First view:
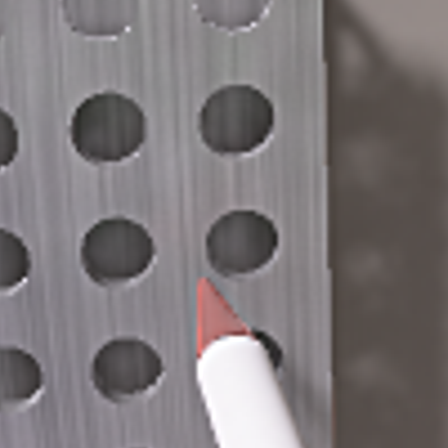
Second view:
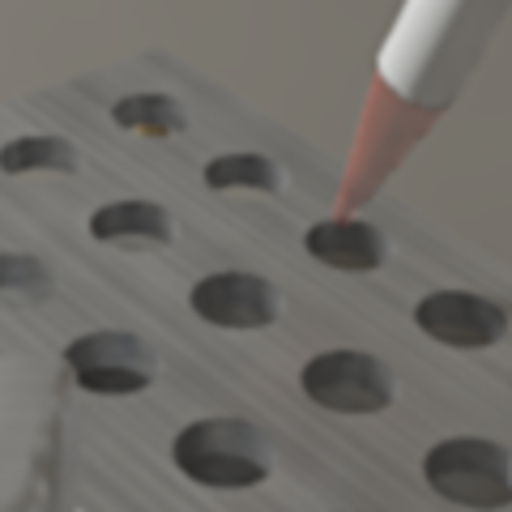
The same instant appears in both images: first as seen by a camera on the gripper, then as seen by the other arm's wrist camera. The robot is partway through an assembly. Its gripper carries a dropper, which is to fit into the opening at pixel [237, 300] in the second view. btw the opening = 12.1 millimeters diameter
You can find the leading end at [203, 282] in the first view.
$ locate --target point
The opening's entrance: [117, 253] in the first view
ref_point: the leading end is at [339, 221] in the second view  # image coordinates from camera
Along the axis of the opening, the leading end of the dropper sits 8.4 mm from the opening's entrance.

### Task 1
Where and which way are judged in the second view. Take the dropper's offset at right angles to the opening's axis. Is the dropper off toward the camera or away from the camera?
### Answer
away from the camera
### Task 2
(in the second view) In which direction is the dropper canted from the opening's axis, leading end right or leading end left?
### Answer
left
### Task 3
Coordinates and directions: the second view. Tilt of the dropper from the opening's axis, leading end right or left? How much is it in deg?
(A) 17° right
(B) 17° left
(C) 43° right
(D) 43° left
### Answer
B
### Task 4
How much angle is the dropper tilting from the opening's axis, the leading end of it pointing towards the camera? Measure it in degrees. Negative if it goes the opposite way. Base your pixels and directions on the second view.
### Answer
-4
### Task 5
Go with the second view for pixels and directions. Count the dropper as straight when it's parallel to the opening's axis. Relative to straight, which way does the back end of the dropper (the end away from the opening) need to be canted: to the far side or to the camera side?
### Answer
Far side
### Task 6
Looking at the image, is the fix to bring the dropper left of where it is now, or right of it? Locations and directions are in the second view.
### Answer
The fix is to bring it left.
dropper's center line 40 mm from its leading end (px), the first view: [258, 436]
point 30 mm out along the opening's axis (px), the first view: [103, 306]
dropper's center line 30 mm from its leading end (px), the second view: [441, 36]
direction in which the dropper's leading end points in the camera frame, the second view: [-0.38, 0.67, 0.64]
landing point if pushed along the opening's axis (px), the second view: [332, 274]
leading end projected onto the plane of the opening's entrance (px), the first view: [203, 268]
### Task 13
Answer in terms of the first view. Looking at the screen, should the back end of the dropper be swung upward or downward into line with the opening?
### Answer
upward
